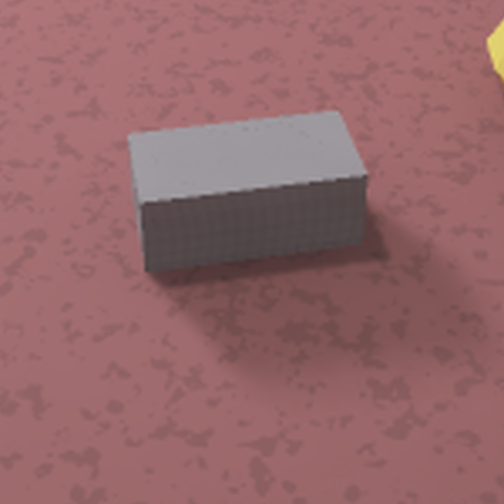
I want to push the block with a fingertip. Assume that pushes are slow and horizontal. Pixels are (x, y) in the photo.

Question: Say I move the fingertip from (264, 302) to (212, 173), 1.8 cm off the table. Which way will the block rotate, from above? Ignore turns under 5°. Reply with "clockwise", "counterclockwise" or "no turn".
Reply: clockwise

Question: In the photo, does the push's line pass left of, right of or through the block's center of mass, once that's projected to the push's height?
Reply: Left of it

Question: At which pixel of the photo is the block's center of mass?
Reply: (245, 188)

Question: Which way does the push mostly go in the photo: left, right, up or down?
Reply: up
